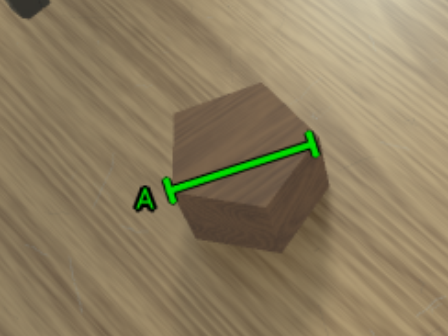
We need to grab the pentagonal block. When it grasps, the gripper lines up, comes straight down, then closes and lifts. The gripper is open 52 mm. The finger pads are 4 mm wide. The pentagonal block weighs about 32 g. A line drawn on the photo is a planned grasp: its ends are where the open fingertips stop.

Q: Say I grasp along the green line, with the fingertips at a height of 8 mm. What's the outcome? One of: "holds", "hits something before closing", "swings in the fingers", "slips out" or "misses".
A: holds
